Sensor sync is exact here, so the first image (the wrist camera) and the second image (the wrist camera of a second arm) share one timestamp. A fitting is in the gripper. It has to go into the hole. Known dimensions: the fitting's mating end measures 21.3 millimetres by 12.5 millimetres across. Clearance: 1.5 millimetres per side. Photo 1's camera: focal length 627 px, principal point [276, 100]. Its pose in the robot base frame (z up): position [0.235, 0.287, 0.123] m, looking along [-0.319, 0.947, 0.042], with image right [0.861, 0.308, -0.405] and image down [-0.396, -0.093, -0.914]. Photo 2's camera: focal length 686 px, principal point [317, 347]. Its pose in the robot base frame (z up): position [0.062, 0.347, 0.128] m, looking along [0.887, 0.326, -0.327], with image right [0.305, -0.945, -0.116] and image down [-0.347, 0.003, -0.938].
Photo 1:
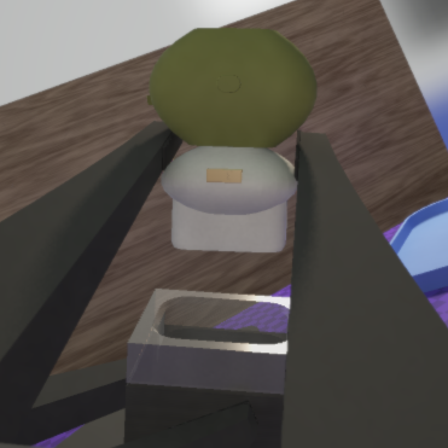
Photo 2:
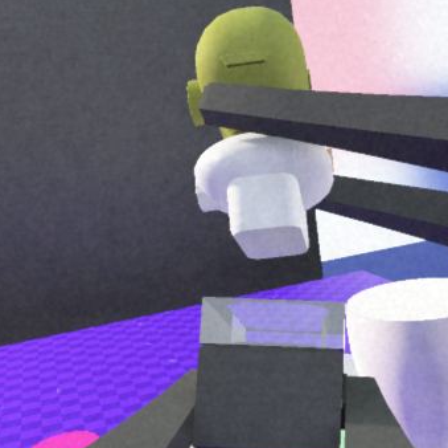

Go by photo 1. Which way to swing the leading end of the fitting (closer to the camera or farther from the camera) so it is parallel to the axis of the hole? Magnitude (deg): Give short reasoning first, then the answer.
If it were straight, the fitting would be seen about 70° from end-on
It's seen about 79° from end-on
Its tail end leans 79 - 70 = 9° farther from the camera, so its leading end points closer to the camera
Answer: Farther, 9°

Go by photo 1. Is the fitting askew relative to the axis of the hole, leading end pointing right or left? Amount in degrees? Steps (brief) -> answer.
Leading end at [230, 244]
30 mm back along its center line: [234, 88]
If it were straight, that would be at [238, 89]
The difference has a component of 4.3 px left
At about 5.29 px/mm, that's 4.3 / 5.29 = 0.8 mm
Its tail end leans asin(0.8 / 30) = 2° that way, so its leading end points right
Answer: Right, 2°

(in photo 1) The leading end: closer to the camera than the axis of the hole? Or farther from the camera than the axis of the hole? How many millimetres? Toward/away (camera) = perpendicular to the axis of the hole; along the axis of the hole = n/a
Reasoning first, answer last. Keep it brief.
Photo 1: leading end at [230, 244], hole at [225, 318]
Photo 2: leading end at [272, 243], hole at [282, 318]
Let g be the gap along the axis, d the offset away from photo 1's camera, and s the offset to the right in photo 1
s ≈ 0.1 mm
In photo 1 it looks 13.5 mm out along the axis: 0.9 g + 0.44 d = 13.5
In photo 2 it looks -2.6 mm across the axis (right is positive): -1.0 d + 0.02 s = -2.6
Solving: g = 13.7 mm, d = 2.6 mm
Answer: Farther, 2.6 mm
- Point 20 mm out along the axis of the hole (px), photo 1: [230, 217]
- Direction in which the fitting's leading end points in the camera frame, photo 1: [-0.03, 1.00, -0.03]
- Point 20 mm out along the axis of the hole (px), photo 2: [288, 211]
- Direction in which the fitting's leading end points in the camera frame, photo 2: [0.10, 0.99, -0.11]
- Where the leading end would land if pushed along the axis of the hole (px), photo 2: [268, 317]
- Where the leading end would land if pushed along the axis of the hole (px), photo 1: [226, 312]
